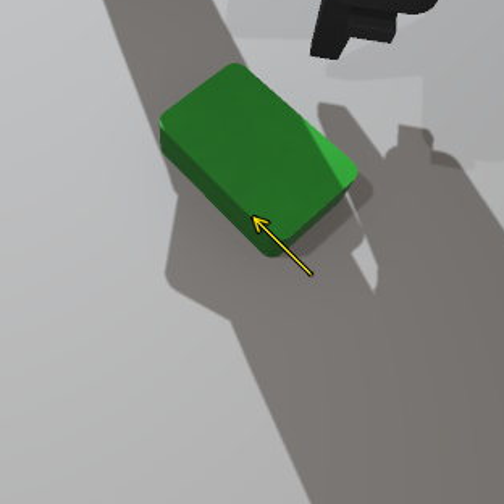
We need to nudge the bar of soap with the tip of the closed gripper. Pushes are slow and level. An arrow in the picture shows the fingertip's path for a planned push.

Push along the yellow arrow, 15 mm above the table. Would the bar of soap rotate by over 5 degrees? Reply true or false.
true
